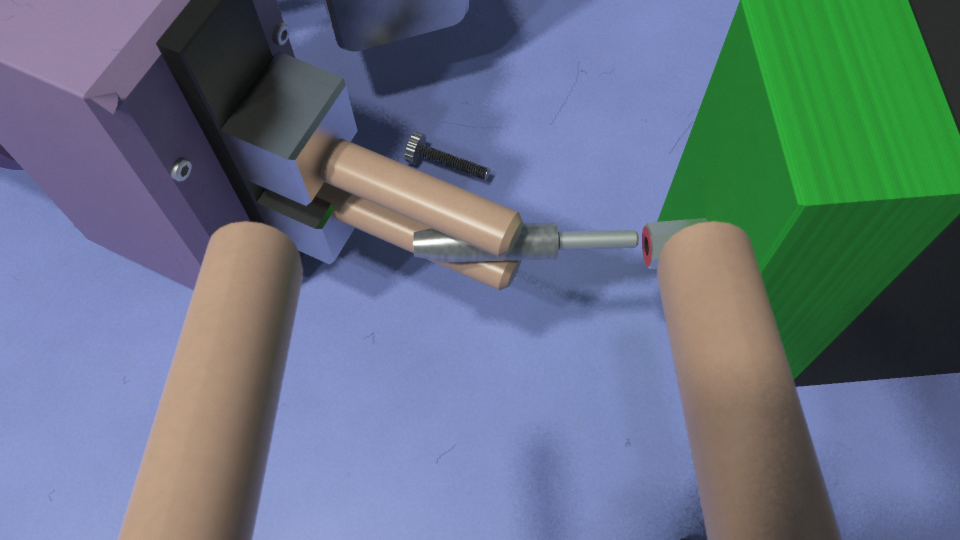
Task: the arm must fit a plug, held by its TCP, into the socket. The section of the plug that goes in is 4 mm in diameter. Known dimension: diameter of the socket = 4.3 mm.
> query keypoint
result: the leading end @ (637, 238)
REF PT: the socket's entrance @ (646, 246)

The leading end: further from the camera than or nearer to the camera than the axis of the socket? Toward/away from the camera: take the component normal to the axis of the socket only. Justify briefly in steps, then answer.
Leading end at (637, 238), socket at (646, 246)
Gap along the axis ≈ 2.7 mm
Pushed straight in, it lands at (649, 237)
Its miss has a component of 3.2 px nearer to the camera
Scale that way ≈ 1.03 px/mm
Offset = 3.2 / 1.03 = 3.1 mm
=> Nearer
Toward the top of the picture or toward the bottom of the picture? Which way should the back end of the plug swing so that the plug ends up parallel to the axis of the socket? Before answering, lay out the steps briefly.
Leading end at (637, 238)
30 mm back along its center line: (501, 242)
If it were straight, that would be at (501, 249)
The difference has a component of 7.4 px toward the top of the picture
At about 4.59 px/mm, that's 7.4 / 4.59 = 1.6 mm
Its back end leans asin(1.6 / 30) = 3° that way, so its leading end points toward the bottom of the picture
=> Down
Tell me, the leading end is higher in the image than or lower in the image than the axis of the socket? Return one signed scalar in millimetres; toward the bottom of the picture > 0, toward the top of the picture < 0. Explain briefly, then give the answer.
Leading end at (637, 238), socket at (646, 246)
Gap along the axis ≈ 2.7 mm
Pushed straight in, it lands at (649, 237)
Its miss has a component of 8.2 px toward the top of the picture
Scale that way ≈ 4.52 px/mm
Offset = 8.2 / 4.52 = 1.8 mm
=> -1.8
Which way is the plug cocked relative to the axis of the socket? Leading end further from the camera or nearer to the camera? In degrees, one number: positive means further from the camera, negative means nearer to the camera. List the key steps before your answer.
If it were straight, the plug would be seen about 78° from end-on
It's seen about 76° from end-on
Its back end leans 78 - 76 = 2° nearer to the camera, so its leading end points further from the camera
=> 2
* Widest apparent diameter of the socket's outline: 19 px
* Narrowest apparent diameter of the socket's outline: 4 px
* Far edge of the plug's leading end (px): (635, 238)
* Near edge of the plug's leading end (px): (638, 238)
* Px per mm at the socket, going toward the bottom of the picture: 4.5
